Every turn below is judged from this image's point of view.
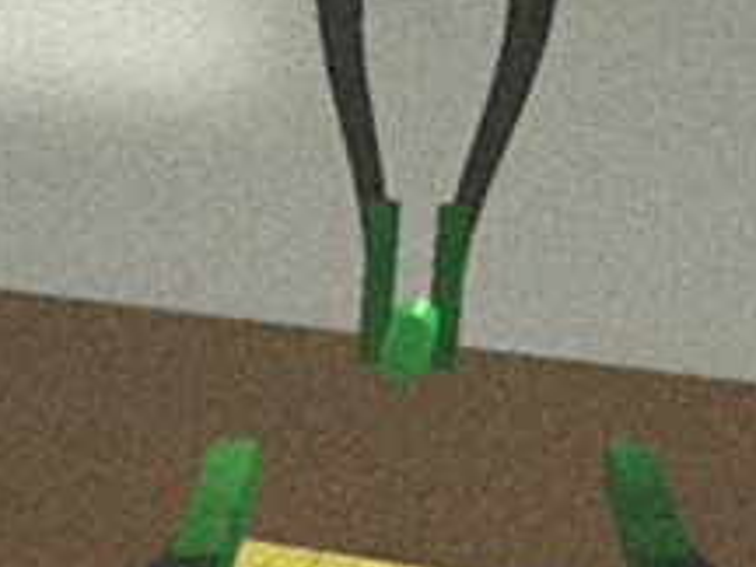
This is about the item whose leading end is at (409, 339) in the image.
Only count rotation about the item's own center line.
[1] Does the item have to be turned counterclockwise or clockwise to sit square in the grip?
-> counterclockwise
